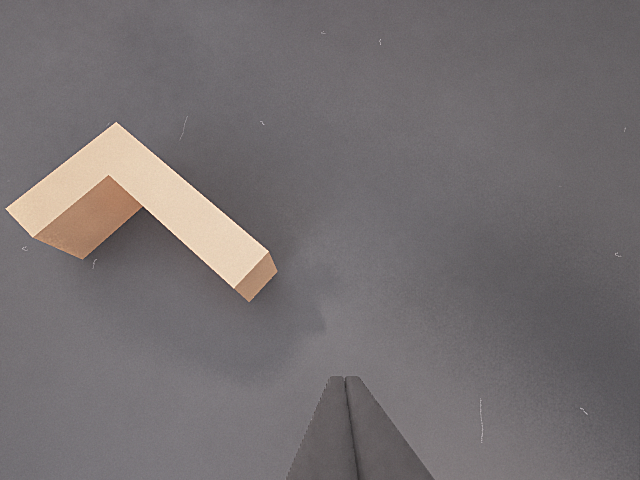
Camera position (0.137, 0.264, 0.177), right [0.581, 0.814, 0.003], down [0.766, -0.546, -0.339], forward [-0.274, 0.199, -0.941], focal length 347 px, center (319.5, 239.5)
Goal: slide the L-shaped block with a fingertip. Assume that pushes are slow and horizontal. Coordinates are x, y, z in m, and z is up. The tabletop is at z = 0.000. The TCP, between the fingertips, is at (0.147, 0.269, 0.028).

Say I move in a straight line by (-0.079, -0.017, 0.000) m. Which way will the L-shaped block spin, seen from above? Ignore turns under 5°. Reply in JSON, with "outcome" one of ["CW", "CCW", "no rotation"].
{"outcome": "no rotation"}

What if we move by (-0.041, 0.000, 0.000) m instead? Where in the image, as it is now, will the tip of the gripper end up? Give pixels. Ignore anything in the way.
(287, 298)

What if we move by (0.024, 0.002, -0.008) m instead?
(382, 430)
